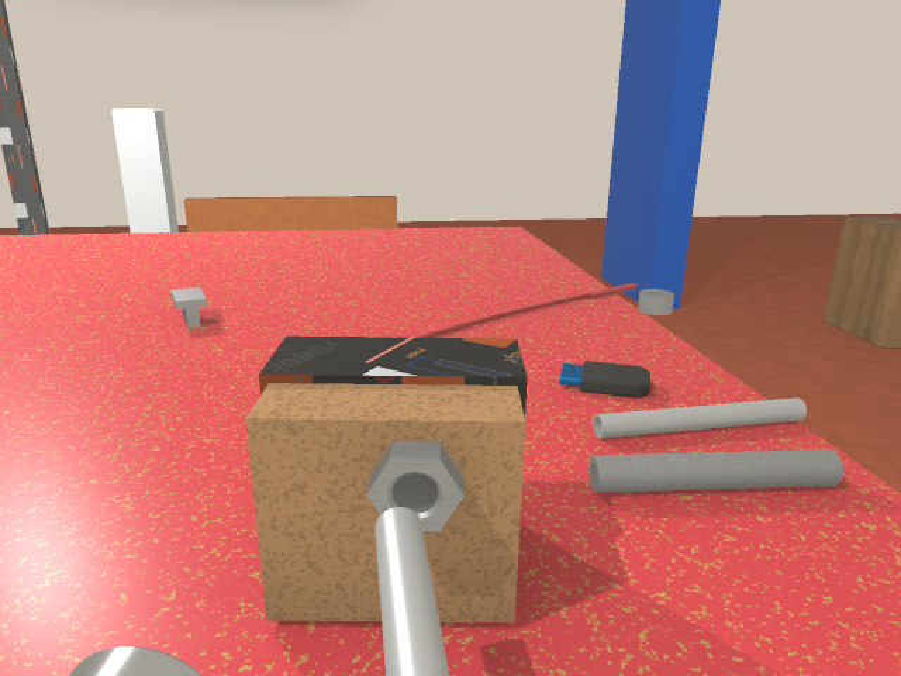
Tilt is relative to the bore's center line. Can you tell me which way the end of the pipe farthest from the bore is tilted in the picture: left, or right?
Right

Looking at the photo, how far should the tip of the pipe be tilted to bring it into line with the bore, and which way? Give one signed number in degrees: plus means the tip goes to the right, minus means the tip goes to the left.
9°

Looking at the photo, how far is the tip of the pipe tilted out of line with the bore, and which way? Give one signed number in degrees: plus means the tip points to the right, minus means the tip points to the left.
-9°

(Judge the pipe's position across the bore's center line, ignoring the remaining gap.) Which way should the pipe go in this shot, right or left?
It should go right.

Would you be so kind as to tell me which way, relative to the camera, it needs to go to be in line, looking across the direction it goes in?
Toward the camera
